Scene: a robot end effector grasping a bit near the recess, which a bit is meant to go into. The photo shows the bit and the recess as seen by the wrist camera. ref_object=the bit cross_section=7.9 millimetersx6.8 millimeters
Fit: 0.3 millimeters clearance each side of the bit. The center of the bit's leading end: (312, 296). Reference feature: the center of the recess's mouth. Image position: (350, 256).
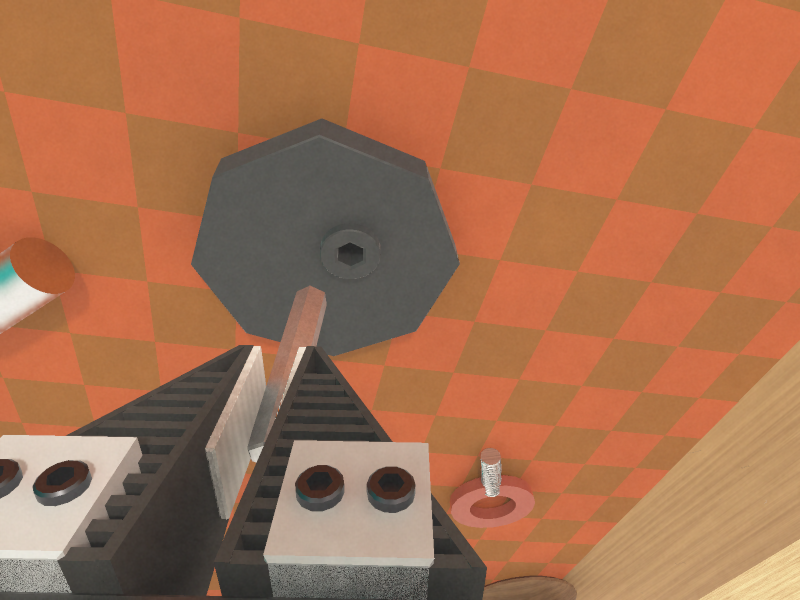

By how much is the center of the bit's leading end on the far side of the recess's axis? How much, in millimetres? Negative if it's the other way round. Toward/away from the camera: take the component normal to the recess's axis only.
-5.9
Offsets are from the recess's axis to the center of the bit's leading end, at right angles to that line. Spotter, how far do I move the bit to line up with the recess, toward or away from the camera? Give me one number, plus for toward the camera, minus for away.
-5.9 mm
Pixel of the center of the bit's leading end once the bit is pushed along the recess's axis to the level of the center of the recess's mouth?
(319, 236)
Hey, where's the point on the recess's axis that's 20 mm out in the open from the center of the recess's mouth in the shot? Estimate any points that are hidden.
(349, 300)
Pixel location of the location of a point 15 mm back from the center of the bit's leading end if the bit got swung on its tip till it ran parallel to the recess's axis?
(307, 340)
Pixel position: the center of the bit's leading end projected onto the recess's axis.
(348, 317)
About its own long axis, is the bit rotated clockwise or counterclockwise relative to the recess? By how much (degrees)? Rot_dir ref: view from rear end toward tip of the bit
3° counterclockwise
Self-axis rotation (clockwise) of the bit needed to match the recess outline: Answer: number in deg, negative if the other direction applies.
3
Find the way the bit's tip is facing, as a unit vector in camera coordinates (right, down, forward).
[0.06, -0.65, 0.75]
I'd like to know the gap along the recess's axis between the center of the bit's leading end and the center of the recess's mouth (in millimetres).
26.6
